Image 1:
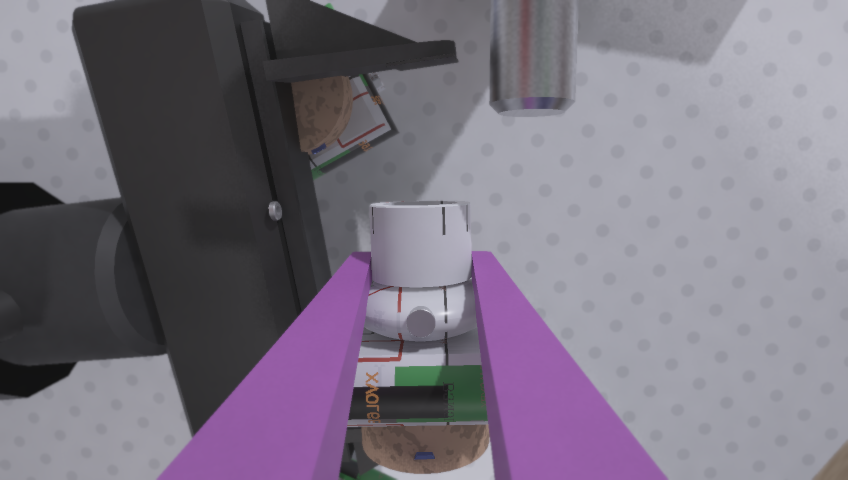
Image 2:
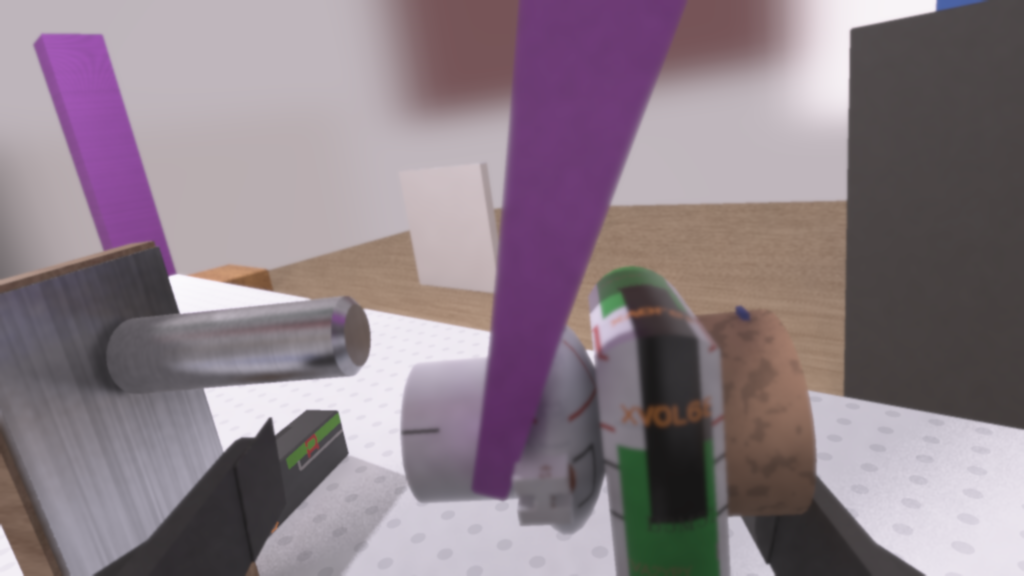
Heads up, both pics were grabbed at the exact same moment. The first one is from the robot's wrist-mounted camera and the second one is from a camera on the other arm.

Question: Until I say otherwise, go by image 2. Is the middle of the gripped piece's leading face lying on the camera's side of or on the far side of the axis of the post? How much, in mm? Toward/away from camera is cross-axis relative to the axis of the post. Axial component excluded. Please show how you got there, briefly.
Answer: Image 2: leading end at (422, 430), post at (358, 335)
Image 1: leading end at (420, 203), post at (531, 113)
Let g be the gap along the axis, d the offset away from image 2's camera, and s the offset downward in image 2
s ≈ 19.8 mm
In image 2 it looks 9.8 mm out along the axis: 0.91 g + 0.41 d - 0.03 s = 9.8
In image 1 it looks -25.9 mm across the axis (right is positive): 0.85 d - 0.53 s = -25.9
Solving: g = 19.6 mm, d = -18.1 mm
=> Camera's side, 18.1 mm

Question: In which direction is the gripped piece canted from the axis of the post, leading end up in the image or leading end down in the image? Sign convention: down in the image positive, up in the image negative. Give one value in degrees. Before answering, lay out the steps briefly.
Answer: Leading end at (422, 430)
50 mm back along its center line: (710, 412)
If it were straight, that would be at (711, 412)
The difference has a component of 0.3 px down in the image
At about 6.15 px/mm, that's 0.3 / 6.15 = 0.0 mm
Its tail end leans asin(0.0 / 50) = 0° that way
=> 0

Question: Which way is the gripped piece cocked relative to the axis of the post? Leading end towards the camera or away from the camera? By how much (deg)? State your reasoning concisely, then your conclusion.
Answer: If it were straight, the gripped piece would be seen about 71° from end-on
It's seen about 73° from end-on
Its tail end leans 73 - 71 = 2° away from the camera, so its leading end points towards the camera
=> Towards, 2°
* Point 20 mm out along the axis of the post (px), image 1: (529, 206)
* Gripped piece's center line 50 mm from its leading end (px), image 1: (424, 398)
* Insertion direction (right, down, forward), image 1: [0.00, -0.99, -0.13]
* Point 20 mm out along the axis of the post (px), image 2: (445, 326)
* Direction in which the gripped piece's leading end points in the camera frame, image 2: [-0.98, 0.10, 0.14]
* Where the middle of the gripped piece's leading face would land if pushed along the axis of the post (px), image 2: (321, 437)
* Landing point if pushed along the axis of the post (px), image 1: (419, 119)

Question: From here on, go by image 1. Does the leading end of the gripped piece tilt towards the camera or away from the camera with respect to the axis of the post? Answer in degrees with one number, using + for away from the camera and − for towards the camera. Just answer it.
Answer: -1
